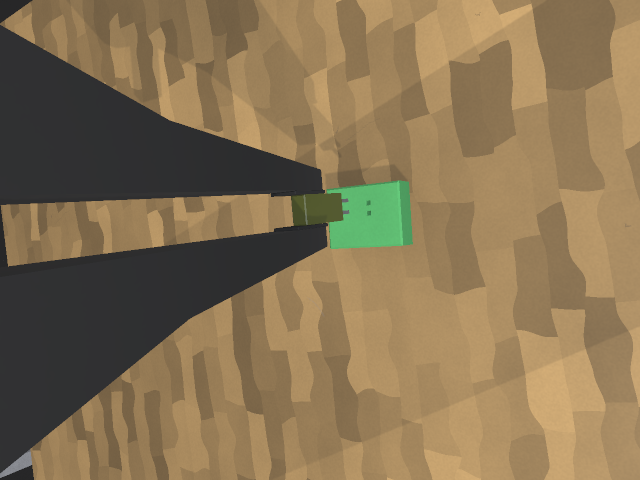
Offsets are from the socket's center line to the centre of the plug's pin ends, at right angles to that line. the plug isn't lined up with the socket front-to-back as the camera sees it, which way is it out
forward, toward the camera
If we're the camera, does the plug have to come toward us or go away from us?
away from us
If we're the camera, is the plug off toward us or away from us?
toward us
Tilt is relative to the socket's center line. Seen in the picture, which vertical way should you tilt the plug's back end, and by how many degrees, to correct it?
Up, 3°
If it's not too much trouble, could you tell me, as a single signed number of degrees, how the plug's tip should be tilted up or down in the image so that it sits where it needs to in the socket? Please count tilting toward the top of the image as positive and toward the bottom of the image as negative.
-3°
